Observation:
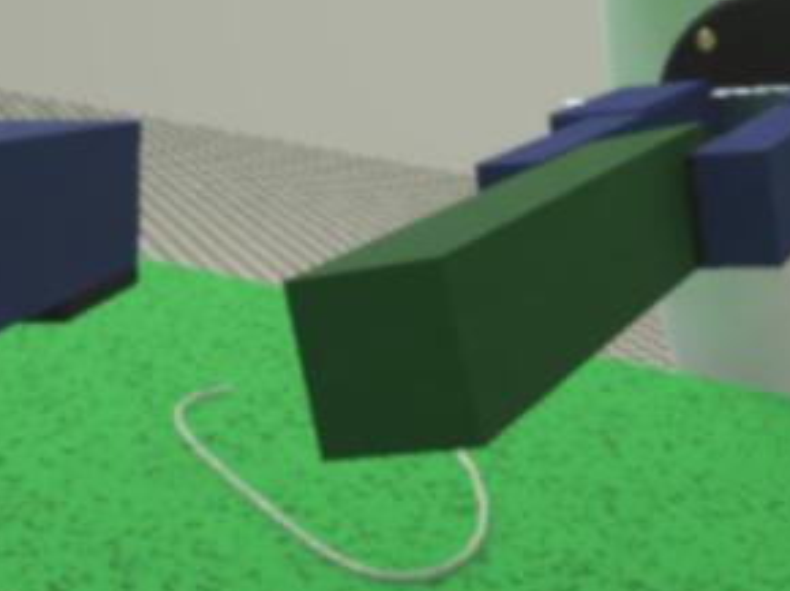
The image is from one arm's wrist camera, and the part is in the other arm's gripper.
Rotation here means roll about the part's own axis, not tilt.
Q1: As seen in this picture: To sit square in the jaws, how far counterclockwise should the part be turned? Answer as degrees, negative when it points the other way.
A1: -6.7
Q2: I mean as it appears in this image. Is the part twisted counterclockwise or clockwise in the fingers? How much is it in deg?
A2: Counterclockwise, 6.7°
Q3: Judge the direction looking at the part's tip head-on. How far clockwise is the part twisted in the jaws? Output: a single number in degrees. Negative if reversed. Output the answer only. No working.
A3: -6.7
